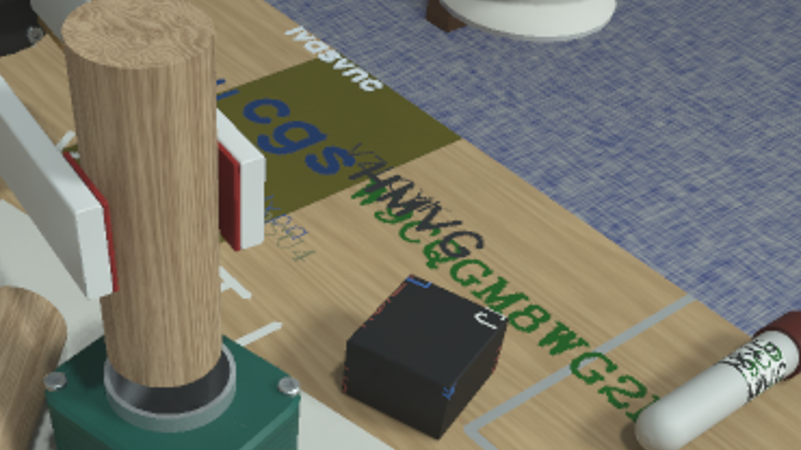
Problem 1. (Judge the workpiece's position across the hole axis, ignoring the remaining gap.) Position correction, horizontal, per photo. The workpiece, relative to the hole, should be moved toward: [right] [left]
Right
